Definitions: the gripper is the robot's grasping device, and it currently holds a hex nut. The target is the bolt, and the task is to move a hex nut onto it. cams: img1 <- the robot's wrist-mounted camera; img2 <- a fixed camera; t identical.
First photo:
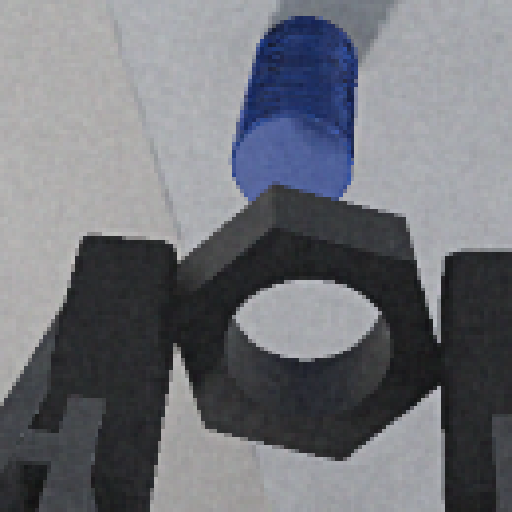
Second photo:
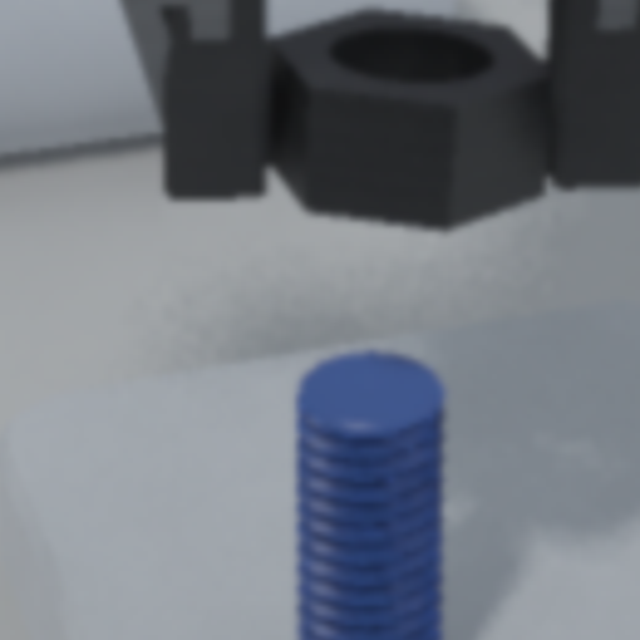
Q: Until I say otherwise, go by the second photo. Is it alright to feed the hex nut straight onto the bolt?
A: Not yet. Swing the hex nut's rear end 3 degrees to the left and 7 degrees toward the viewer, pivoting on its leading end. Shift the hex nut 2 mm to the left and 2 mm away from the viewer. Then guide it straight on.
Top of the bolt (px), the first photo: (291, 167)
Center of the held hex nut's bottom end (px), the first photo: (306, 296)
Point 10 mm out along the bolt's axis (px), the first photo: (282, 226)
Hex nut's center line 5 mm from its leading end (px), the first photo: (307, 326)
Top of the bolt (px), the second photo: (369, 386)
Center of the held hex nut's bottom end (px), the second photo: (403, 180)
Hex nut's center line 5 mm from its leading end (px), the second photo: (408, 106)
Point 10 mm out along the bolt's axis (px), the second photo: (369, 252)
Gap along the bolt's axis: 16 mm
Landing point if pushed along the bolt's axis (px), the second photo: (402, 402)
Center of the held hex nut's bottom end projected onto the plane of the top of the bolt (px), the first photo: (316, 191)
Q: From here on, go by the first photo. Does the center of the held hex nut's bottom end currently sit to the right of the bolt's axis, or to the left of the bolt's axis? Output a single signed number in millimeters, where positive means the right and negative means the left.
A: 2
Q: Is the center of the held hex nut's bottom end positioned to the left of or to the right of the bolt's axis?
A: Right
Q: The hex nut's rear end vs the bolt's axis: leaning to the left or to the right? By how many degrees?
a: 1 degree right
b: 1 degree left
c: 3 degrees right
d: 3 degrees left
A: c
